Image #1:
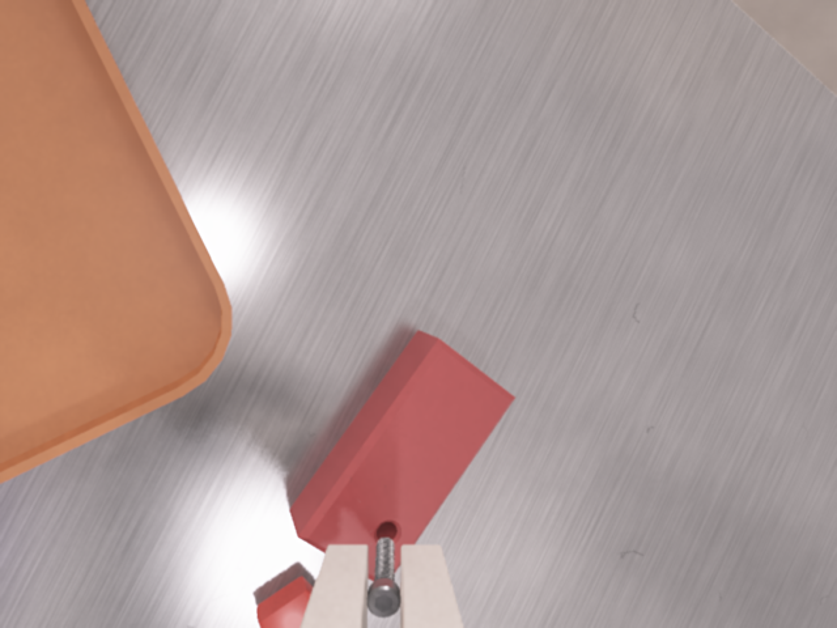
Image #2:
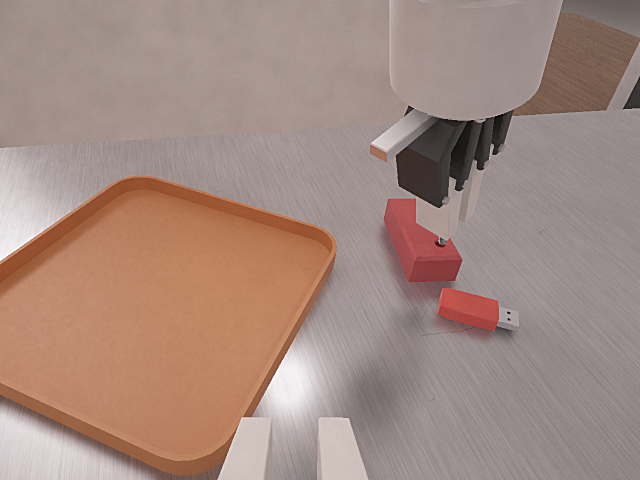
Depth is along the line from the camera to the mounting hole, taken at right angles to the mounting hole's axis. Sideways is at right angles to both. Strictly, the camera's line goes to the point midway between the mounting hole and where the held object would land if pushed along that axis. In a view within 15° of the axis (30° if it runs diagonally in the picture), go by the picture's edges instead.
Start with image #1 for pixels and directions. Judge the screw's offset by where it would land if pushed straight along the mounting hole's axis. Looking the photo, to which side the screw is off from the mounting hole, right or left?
Left
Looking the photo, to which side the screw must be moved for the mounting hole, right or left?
Right
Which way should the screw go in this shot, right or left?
It should go right.
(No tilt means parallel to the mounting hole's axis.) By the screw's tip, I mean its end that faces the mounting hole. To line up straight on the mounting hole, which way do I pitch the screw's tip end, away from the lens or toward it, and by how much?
Toward the lens, 8°
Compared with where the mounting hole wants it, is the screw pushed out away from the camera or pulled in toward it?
Pushed out
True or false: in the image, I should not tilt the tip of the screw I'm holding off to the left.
False
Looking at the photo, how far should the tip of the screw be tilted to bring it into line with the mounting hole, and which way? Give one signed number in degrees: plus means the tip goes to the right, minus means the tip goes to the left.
-15°
